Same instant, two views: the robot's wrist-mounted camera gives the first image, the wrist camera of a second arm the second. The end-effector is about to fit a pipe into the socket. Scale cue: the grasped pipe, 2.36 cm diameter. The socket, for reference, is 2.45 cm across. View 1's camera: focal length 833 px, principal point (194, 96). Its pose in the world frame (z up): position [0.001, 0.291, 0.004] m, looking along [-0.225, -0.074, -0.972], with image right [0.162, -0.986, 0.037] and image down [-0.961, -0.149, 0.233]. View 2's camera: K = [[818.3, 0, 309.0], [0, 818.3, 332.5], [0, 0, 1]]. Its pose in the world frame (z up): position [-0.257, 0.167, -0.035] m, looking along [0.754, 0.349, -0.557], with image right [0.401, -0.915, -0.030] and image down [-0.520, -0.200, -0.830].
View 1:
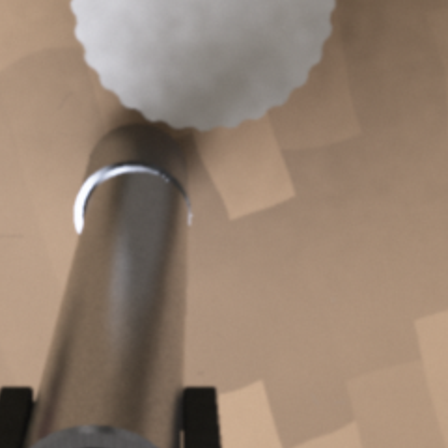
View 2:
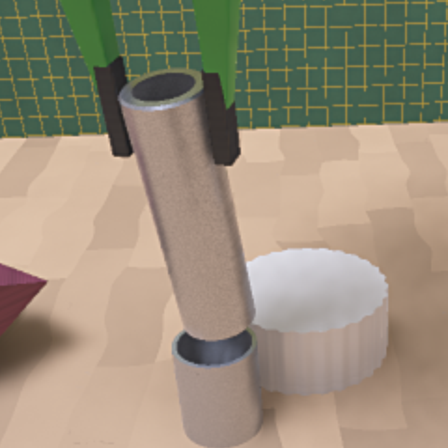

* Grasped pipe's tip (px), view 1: (137, 216)
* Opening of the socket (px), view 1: (133, 215)
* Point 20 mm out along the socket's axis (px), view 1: (130, 250)
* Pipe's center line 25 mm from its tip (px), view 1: (128, 280)
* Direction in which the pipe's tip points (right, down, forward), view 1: [0.01, -0.37, 0.93]
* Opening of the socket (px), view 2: (214, 342)
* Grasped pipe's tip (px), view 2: (219, 315)
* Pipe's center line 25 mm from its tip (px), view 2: (203, 251)
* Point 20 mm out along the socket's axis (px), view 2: (208, 289)
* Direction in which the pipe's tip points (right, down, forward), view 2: [0.11, 0.75, 0.66]
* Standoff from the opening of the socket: 8.6 mm
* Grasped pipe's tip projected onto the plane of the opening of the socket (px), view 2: (221, 338)
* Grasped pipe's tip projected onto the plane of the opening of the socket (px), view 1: (138, 203)
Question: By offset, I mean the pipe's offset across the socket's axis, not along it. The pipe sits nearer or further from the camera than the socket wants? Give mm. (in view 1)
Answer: Nearer, 3.3 mm.
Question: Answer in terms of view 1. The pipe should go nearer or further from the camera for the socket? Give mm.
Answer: Further, 3.3 mm.
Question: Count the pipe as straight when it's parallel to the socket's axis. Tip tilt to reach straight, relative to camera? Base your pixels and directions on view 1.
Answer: 9° away from the camera.
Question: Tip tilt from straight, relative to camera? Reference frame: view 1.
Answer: 9° toward the camera.
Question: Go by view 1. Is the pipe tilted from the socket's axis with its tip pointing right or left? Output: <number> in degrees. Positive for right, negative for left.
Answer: 2
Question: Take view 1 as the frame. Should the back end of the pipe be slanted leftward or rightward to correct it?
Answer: It should be slanted rightward.
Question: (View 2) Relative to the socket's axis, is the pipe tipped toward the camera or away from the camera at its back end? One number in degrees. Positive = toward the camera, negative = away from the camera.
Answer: 7
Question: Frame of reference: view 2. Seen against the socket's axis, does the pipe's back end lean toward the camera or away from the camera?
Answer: Toward
